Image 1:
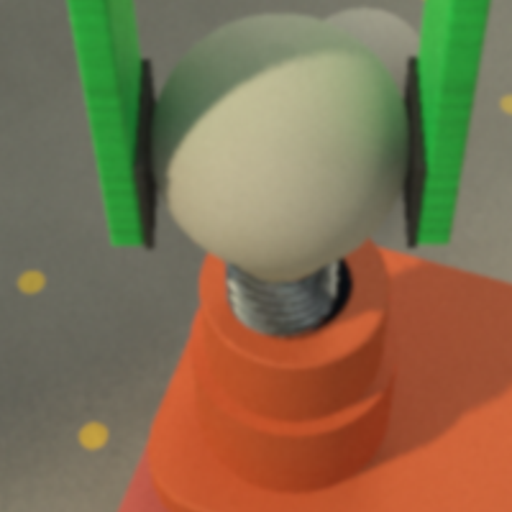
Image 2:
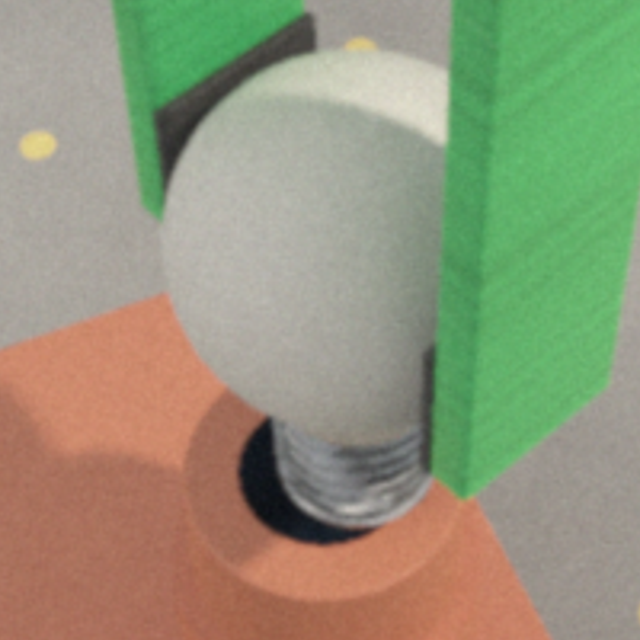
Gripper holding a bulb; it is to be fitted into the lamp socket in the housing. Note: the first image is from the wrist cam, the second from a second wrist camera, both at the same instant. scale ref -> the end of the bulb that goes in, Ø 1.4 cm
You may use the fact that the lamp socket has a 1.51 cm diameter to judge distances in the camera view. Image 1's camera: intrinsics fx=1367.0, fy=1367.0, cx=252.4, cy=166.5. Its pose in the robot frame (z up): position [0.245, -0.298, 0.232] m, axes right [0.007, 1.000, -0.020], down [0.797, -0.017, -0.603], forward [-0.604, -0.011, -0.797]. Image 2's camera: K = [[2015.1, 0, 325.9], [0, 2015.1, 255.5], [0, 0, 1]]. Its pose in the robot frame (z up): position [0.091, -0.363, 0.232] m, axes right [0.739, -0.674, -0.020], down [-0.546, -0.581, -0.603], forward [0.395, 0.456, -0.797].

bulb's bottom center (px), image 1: (280, 293)
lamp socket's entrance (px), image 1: (294, 282)
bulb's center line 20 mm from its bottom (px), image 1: (280, 202)
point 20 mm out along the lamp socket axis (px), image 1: (295, 191)
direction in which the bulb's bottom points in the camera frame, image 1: [0.02, 0.60, 0.80]
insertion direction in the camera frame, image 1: [0.02, 0.60, 0.80]
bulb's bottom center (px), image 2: (357, 461)
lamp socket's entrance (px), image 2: (324, 469)
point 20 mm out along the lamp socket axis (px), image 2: (318, 337)
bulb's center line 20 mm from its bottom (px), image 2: (355, 327)
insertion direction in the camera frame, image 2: [0.02, 0.60, 0.80]
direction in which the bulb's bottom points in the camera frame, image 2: [0.02, 0.60, 0.80]
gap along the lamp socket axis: 1.1 mm
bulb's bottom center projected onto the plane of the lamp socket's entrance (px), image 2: (357, 467)
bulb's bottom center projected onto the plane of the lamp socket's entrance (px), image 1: (280, 297)
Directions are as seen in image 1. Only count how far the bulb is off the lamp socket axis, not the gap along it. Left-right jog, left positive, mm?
-1.8 mm
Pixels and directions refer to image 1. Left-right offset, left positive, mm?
1.8 mm
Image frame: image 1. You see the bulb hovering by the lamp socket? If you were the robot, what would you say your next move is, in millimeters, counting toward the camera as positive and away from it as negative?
-2.3 mm
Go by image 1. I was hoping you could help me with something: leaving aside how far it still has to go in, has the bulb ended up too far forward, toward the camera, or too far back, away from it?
forward
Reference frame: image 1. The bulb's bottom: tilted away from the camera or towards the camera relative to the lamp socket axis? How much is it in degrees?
0 deg
